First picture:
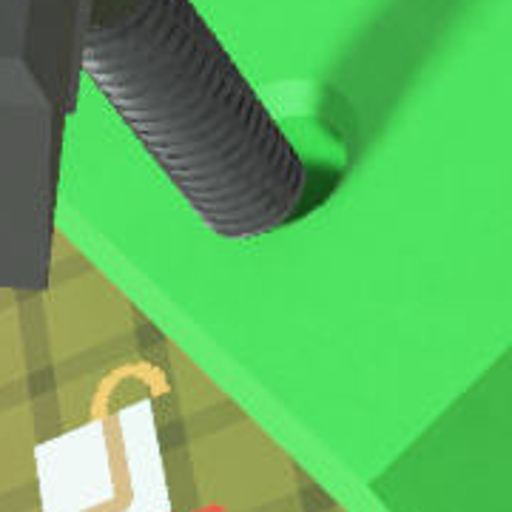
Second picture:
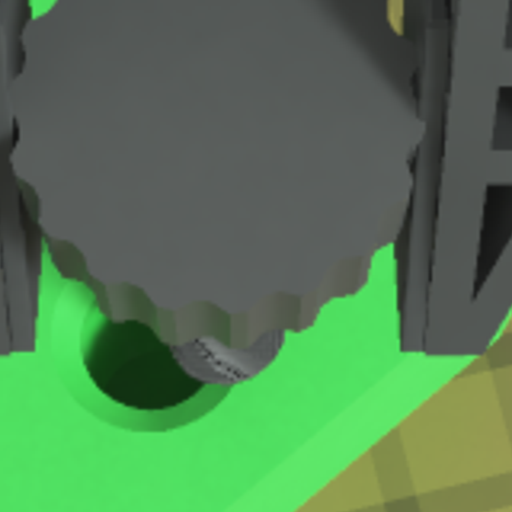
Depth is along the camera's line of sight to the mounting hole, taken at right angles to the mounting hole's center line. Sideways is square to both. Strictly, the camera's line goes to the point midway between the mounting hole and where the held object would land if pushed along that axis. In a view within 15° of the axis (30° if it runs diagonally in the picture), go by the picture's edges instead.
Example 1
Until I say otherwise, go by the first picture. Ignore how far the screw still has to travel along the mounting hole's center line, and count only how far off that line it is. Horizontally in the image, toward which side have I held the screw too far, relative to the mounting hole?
The left.
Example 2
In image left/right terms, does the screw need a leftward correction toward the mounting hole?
No
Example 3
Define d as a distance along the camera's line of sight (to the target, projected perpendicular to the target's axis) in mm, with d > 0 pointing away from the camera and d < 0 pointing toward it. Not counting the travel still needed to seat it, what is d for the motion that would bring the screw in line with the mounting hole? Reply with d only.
4
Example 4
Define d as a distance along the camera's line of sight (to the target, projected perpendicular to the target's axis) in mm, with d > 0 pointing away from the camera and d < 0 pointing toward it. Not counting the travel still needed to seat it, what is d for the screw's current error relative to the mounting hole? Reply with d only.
-4
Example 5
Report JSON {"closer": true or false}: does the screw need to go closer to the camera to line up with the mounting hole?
{"closer": false}
